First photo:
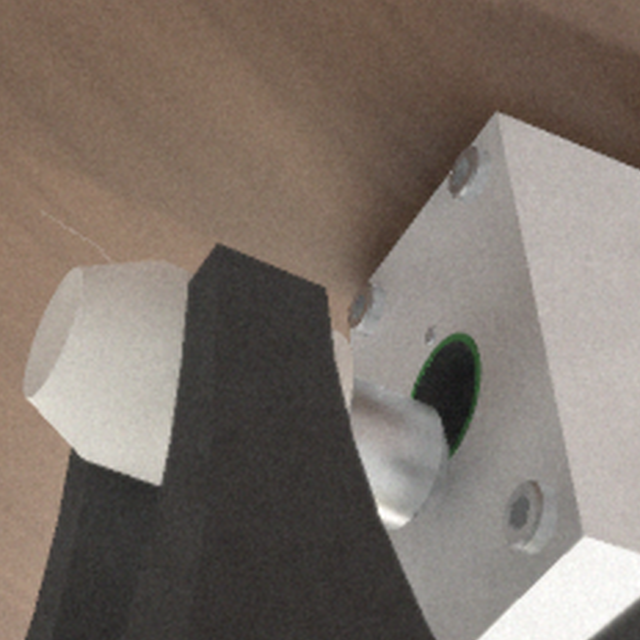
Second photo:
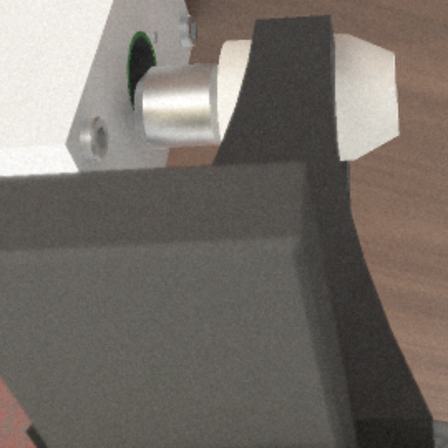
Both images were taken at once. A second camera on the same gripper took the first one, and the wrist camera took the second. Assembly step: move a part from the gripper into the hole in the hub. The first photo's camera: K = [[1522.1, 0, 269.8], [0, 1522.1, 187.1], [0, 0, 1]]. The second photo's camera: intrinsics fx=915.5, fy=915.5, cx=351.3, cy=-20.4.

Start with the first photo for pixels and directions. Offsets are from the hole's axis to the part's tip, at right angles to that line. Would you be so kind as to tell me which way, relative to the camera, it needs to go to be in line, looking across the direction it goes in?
Away from the camera

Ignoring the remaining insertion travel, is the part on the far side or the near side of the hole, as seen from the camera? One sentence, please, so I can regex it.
It is on the near side.

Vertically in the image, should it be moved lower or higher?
Higher

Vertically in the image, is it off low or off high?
Low

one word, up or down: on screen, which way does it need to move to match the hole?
up

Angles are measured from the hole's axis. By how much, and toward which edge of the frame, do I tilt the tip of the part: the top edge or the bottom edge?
2.6° toward the top edge

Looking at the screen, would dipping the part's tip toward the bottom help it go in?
No

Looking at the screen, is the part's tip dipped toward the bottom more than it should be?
Yes
